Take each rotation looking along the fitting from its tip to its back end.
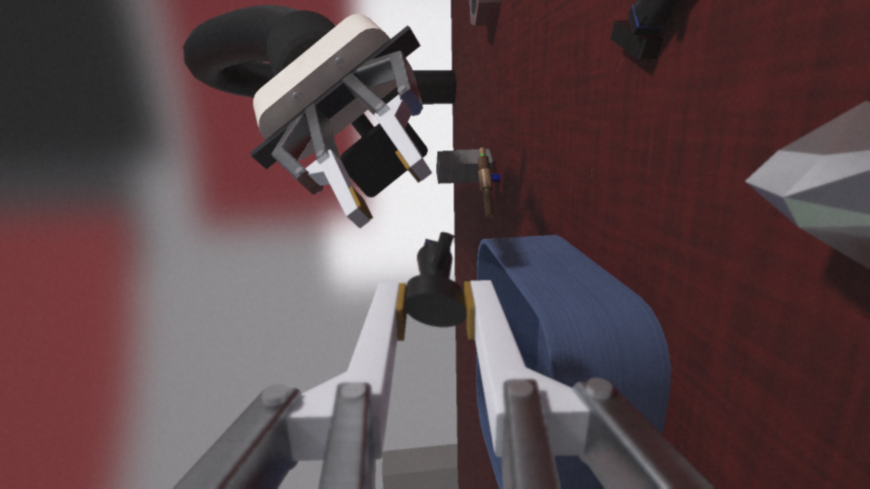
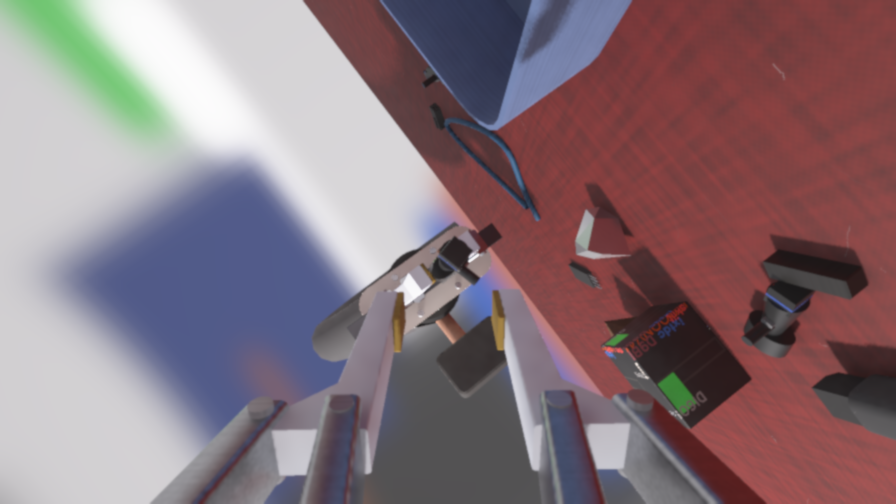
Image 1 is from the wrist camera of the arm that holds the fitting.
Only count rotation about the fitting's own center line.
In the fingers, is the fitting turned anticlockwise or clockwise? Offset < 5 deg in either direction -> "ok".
anticlockwise
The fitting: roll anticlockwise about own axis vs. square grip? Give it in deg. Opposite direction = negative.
15
